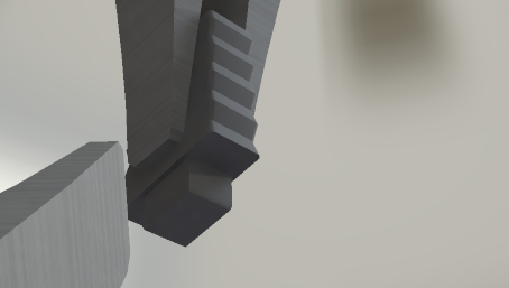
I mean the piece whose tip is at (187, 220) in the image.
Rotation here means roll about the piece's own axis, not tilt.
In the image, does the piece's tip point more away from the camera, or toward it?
Toward
